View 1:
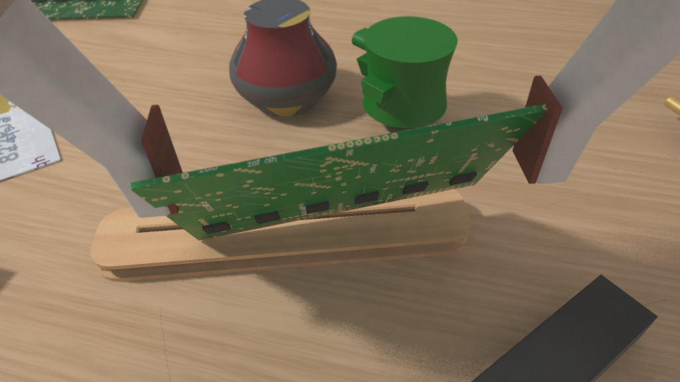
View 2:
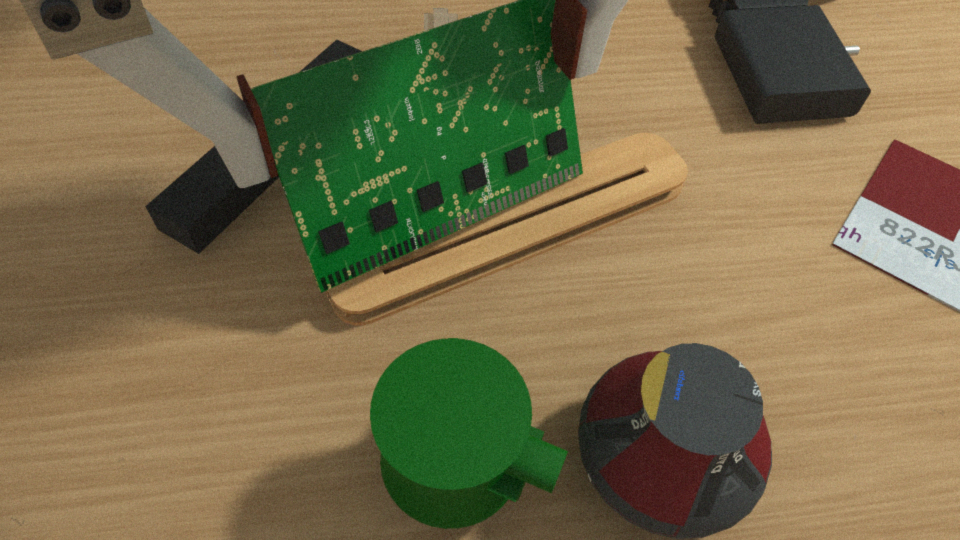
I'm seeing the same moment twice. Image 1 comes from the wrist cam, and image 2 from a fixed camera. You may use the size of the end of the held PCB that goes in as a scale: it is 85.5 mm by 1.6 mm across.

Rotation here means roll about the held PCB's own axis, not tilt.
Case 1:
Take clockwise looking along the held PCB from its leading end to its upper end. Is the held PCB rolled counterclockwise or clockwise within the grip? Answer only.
Clockwise

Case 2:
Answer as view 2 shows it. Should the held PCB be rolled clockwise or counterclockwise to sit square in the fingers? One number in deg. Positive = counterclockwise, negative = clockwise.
-7

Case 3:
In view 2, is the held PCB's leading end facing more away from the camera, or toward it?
Away

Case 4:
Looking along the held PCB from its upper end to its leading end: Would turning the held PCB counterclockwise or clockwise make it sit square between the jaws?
Clockwise

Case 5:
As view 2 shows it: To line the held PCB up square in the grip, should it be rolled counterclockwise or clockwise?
Clockwise
